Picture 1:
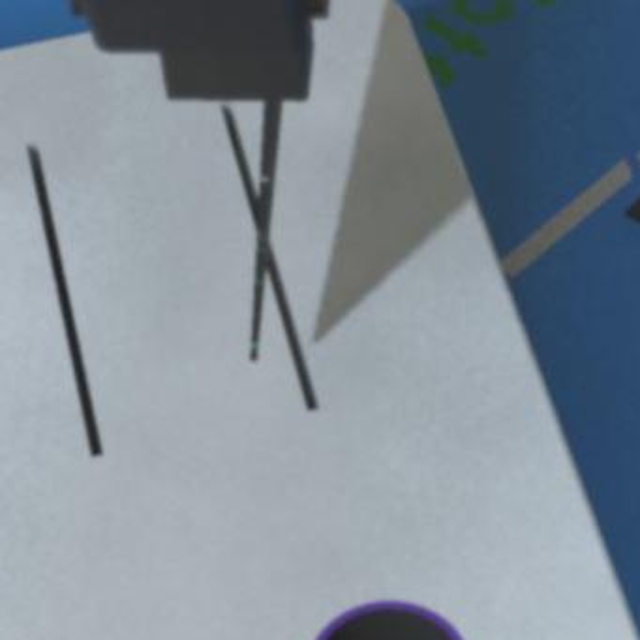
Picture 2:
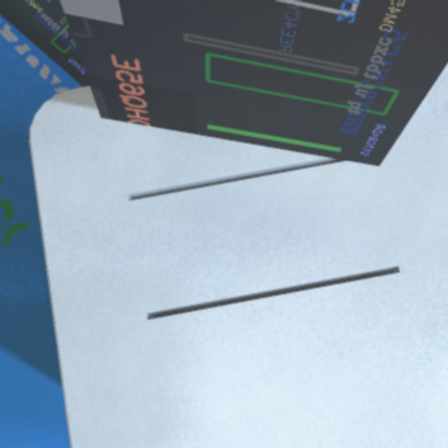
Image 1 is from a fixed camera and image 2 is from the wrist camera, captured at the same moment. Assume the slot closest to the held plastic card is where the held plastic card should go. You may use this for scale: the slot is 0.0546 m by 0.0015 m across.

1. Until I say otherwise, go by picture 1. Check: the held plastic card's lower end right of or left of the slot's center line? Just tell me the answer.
Right

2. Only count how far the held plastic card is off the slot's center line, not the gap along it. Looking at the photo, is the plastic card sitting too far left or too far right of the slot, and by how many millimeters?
Too far right, 1.6 mm

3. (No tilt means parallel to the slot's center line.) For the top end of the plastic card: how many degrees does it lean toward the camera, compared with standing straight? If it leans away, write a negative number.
+10.0°

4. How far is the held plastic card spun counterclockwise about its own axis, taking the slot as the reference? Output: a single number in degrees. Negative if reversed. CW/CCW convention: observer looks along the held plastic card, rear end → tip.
-16.8

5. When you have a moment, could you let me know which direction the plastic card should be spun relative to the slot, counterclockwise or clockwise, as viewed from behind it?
Counterclockwise
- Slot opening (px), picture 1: (266, 247)
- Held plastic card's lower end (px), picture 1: (272, 171)
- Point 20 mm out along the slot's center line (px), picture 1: (254, 132)
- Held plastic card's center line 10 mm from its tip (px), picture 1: (275, 121)
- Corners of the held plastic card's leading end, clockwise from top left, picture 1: (285, 4), (292, 4), (258, 352), (250, 351)
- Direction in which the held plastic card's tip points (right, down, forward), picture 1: [-0.01, 0.43, 0.90]
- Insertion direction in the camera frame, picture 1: [0.10, 0.57, 0.81]
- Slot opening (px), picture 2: (251, 175)
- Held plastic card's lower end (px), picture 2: (245, 141)
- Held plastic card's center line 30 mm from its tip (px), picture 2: (260, 29)
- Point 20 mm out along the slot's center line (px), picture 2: (241, 134)
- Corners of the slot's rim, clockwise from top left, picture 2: (131, 193), (369, 149), (371, 156), (132, 200)
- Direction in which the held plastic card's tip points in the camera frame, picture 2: [-0.16, 0.22, 0.96]
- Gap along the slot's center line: 13.3 mm
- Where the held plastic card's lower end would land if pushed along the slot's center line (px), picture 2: (251, 167)
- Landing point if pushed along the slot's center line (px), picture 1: (279, 246)
